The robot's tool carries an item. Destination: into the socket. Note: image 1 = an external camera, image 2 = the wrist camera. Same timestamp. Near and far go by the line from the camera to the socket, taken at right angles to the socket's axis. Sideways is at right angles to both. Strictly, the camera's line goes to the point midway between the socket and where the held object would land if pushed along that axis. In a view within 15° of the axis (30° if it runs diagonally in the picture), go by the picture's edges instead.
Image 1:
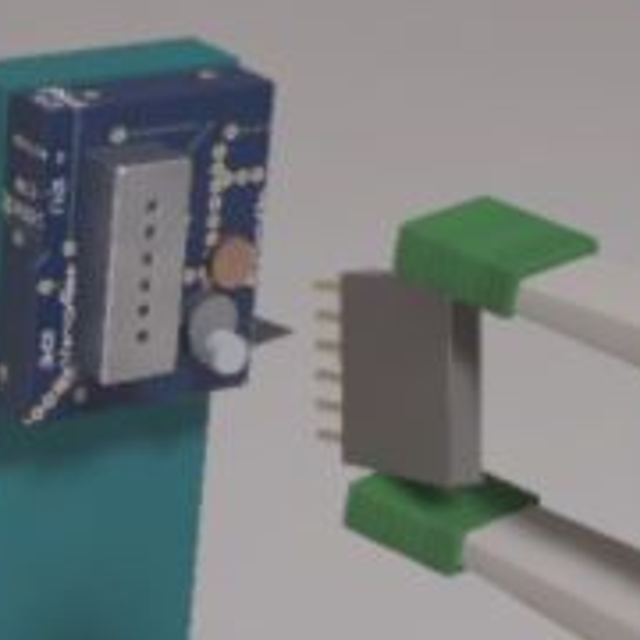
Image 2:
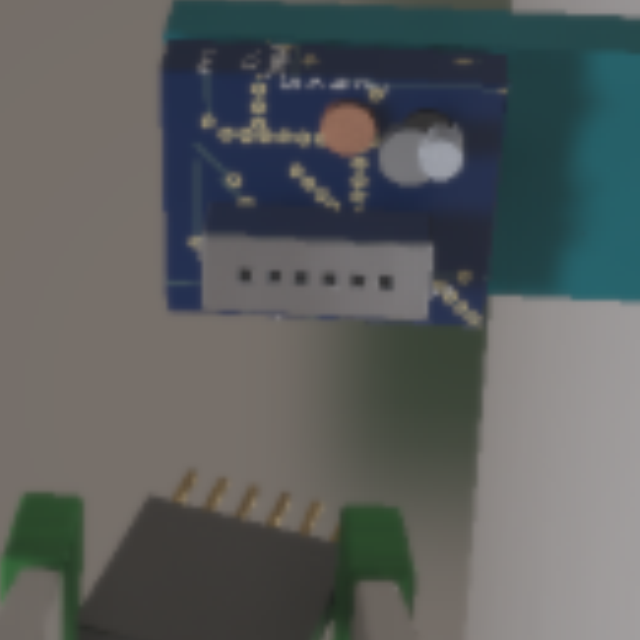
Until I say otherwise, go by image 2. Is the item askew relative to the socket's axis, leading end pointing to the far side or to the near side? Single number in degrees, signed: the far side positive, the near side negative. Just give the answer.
-2

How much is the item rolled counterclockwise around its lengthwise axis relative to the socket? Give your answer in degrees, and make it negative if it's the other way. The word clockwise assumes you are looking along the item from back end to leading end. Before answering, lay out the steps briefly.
Across its leading end, its midline runs from (188, 472) to (353, 513)
Matched to the socket, that would run from (188, 475) to (353, 511)
So it's rolled about 2° clockwise
So: -2

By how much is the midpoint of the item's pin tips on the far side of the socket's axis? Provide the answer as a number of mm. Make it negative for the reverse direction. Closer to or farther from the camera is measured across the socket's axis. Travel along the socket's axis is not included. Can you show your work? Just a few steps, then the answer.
Image 2: leading end at (270, 492), socket at (315, 279)
Image 1: leading end at (318, 359), socket at (148, 272)
Let g be the gap along the axis, d the offset away from image 2's camera, and s the offset to the right in image 2
s ≈ -2.6 mm
In image 2 it looks 23.1 mm out along the axis: 0.53 g + 0.85 d + 0.01 s = 23.1
In image 1 it looks 22.1 mm out along the axis: 0.63 g - 0.68 d + 0.36 s = 22.1
Solving: g = 39.4 mm, d = 2.6 mm
So: 2.6

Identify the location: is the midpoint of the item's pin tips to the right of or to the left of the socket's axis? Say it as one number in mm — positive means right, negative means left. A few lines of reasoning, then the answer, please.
Leading end at (270, 492), socket at (315, 279)
Gap along the axis ≈ 39.3 mm
Pushed straight in, it lands at (293, 294)
Its miss has a component of 20.7 px left
Scale that way ≈ 8.0 px/mm
Offset = 20.7 / 8.0 = 2.6 mm
So: -2.6

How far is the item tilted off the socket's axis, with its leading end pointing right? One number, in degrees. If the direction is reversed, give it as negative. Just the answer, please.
14

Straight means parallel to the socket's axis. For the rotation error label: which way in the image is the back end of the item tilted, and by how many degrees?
Left, 14°

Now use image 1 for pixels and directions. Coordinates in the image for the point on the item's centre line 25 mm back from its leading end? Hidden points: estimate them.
(452, 383)

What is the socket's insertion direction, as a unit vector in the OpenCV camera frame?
[-0.49, -0.38, 0.79]

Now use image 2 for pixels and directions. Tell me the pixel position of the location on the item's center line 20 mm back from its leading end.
(206, 617)

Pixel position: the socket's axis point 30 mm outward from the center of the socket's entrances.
(301, 423)

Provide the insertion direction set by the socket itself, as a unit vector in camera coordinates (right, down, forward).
[0.06, -0.59, 0.81]

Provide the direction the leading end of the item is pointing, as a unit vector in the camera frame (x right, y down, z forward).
[0.30, -0.56, 0.77]

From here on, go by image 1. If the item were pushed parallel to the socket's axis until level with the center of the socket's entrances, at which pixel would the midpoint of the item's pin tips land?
(133, 254)

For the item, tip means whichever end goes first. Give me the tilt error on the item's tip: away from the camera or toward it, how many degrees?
Away from the camera, 8°

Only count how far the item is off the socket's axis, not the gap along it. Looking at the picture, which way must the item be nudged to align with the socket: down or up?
Down
